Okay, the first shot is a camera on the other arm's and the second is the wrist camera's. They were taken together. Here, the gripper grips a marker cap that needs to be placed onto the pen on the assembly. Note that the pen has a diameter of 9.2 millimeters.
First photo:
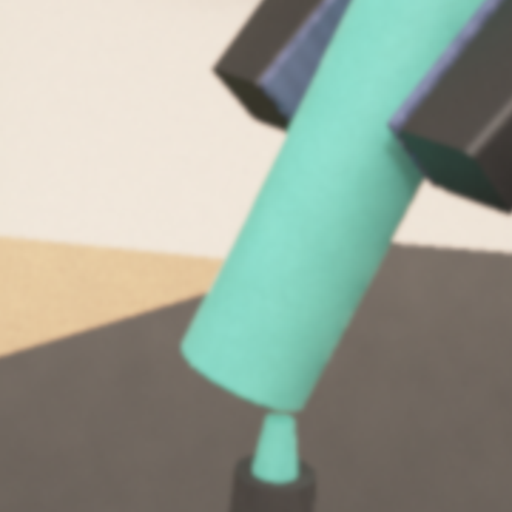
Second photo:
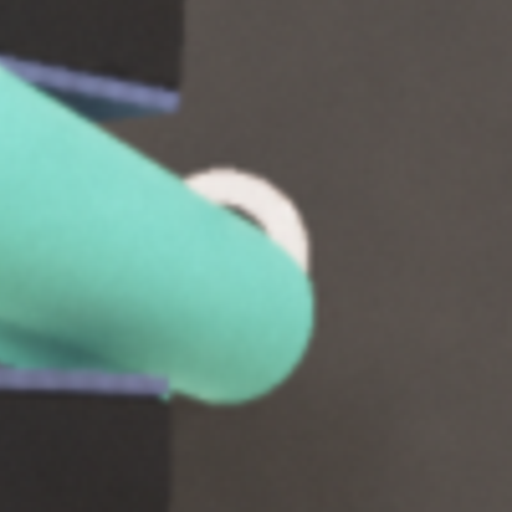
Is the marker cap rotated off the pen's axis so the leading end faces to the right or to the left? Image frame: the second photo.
right
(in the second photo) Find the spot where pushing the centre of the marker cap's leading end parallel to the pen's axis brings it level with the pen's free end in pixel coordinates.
(231, 316)
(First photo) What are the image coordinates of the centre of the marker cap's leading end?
(241, 377)
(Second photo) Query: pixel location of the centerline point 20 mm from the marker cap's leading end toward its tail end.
(129, 266)
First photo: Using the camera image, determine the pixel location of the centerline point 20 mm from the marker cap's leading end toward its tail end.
(331, 201)
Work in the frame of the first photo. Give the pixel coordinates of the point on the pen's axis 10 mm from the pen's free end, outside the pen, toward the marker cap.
(288, 325)
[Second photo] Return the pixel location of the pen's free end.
(219, 248)
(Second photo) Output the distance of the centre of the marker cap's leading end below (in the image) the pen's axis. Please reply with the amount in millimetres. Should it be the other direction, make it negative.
5.4
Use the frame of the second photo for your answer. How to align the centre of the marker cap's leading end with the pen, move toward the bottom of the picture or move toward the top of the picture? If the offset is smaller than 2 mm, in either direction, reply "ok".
up
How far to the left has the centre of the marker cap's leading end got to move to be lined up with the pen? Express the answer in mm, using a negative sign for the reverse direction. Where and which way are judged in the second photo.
1.0
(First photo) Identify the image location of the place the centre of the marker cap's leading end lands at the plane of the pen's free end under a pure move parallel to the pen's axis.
(239, 401)
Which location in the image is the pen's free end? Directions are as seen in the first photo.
(280, 419)
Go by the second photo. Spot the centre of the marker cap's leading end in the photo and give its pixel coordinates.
(231, 316)
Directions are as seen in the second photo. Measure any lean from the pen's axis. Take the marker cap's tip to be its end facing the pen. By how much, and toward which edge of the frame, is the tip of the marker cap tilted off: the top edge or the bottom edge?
9° toward the bottom edge
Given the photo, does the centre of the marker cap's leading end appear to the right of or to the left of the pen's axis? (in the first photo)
left
